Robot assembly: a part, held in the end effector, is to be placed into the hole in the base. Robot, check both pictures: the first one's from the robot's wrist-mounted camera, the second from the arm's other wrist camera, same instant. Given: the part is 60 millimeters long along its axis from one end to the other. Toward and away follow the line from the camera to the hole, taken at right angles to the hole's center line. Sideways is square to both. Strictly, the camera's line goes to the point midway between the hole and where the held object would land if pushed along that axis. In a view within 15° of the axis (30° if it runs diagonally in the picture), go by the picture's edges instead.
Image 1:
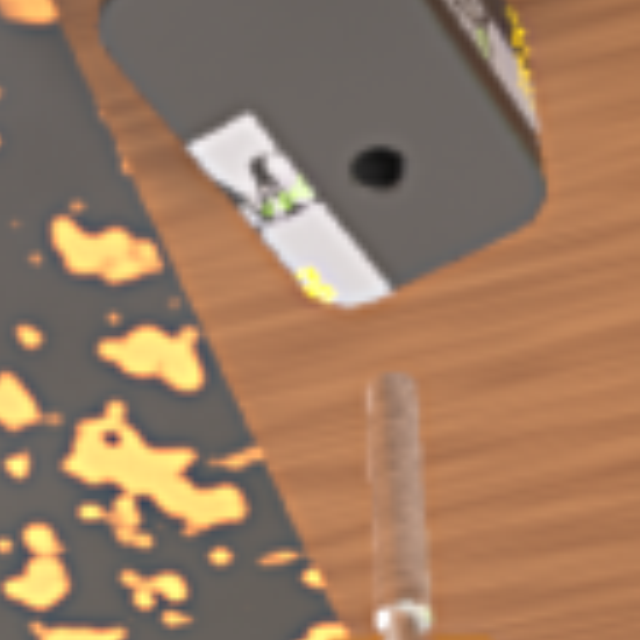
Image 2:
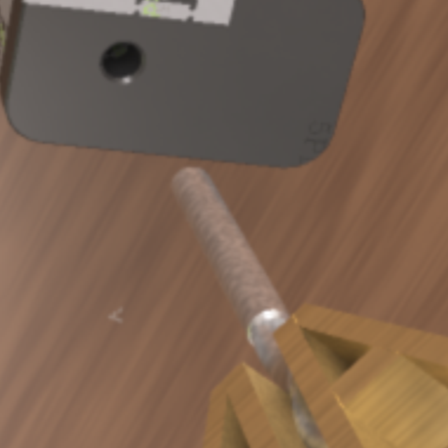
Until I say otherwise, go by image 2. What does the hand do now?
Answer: It's lined up and straight, so push it straight in.
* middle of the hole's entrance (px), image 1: [379, 171]
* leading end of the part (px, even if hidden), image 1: [391, 386]
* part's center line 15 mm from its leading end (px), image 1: [398, 512]
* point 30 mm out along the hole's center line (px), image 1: [391, 380]
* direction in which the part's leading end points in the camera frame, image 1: [-0.01, -0.73, 0.69]
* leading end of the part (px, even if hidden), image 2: [189, 182]
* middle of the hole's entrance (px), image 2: [123, 62]
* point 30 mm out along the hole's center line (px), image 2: [184, 175]
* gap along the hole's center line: 31.1 mm
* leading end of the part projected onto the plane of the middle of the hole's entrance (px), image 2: [125, 63]
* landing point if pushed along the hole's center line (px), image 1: [379, 168]

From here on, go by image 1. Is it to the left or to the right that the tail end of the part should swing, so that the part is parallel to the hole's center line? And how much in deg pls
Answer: 0 degrees

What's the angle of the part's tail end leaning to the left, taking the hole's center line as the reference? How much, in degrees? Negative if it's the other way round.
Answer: 0
